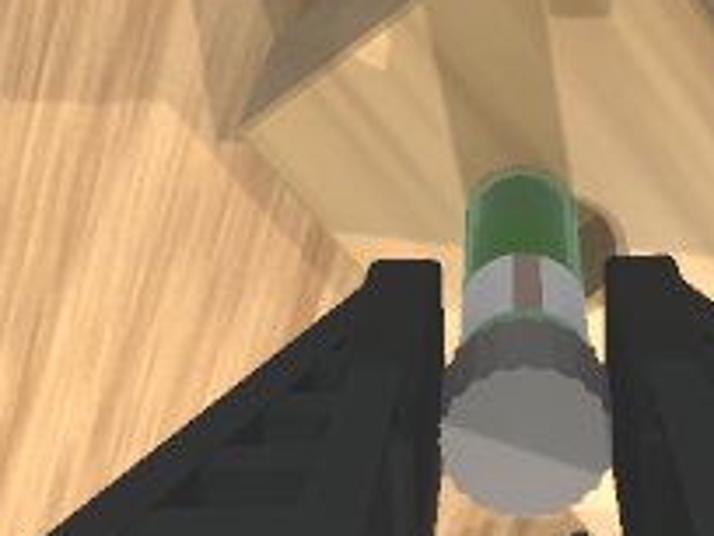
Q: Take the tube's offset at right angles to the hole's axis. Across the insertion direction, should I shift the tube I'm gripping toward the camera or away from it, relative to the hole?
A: I should shift it away from the camera.
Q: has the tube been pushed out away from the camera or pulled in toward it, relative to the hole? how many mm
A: pulled in toward the camera, 6 mm
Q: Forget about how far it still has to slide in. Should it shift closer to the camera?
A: No
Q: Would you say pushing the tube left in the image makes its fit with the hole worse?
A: Yes
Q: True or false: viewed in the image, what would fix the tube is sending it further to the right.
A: True
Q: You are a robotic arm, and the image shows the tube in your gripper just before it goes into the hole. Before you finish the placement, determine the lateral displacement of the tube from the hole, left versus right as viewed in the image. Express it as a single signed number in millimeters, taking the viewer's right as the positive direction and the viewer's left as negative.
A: -3 mm
